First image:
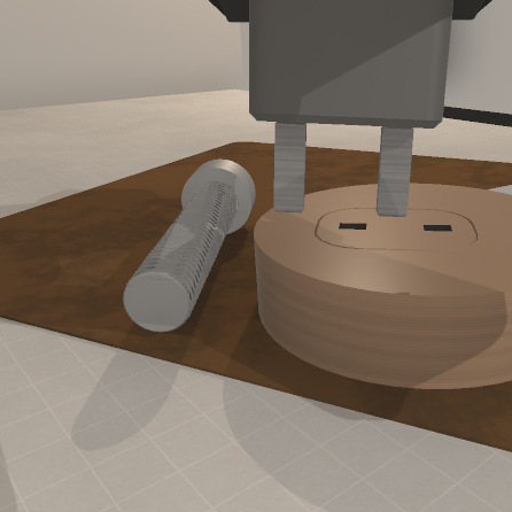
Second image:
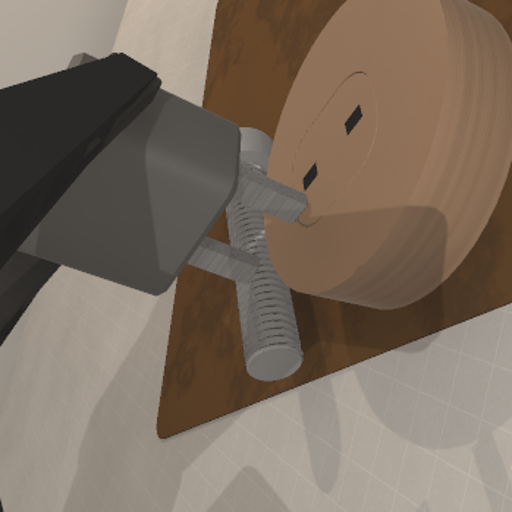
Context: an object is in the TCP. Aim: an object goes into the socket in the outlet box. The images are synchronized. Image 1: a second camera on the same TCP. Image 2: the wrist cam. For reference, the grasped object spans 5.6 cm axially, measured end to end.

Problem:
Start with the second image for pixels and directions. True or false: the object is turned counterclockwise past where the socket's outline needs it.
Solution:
True

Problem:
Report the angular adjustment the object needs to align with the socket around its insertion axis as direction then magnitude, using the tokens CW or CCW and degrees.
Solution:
CW 5.0

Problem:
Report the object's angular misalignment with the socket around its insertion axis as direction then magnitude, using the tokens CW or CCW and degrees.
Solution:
CCW 5.0

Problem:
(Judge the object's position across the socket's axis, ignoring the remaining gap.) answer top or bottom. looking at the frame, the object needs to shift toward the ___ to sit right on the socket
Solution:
top

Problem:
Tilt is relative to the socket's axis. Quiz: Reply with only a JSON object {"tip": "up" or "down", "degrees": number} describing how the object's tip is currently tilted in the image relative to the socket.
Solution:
{"tip": "down", "degrees": 7.0}

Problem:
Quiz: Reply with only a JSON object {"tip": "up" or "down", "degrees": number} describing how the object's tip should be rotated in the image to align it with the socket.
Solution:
{"tip": "up", "degrees": 7.0}

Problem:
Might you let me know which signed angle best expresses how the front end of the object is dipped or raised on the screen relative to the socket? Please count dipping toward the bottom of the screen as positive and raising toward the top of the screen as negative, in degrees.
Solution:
+7.0°

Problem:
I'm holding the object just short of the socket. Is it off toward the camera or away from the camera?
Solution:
It's off toward the camera.

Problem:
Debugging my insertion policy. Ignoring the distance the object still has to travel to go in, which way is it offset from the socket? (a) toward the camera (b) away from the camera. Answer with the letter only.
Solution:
a

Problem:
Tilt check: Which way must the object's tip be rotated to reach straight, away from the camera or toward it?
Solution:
The tip must be rotated 4.7° away from the camera.

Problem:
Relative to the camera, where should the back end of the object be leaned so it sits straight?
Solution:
Toward the camera

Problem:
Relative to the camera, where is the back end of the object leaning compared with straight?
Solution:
Away from the camera
